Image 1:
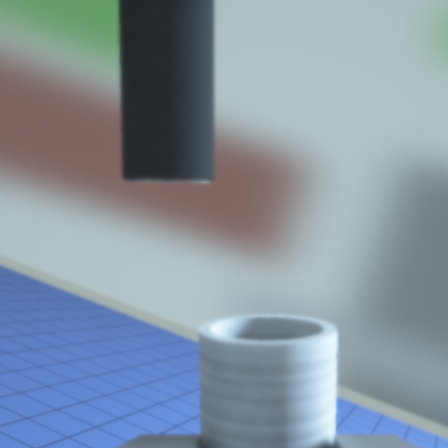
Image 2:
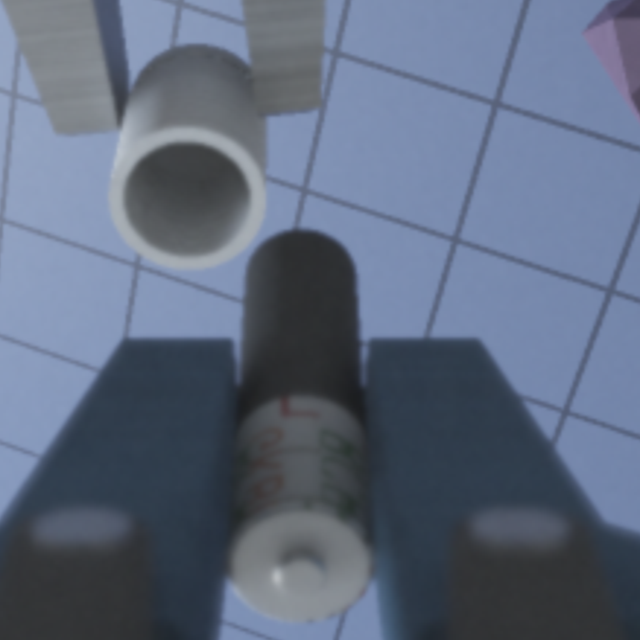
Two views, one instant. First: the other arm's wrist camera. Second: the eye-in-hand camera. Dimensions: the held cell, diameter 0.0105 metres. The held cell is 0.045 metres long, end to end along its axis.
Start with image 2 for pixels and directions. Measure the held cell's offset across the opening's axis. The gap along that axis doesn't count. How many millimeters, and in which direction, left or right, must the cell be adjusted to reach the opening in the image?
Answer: 11 mm, left
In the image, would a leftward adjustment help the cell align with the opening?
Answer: Yes
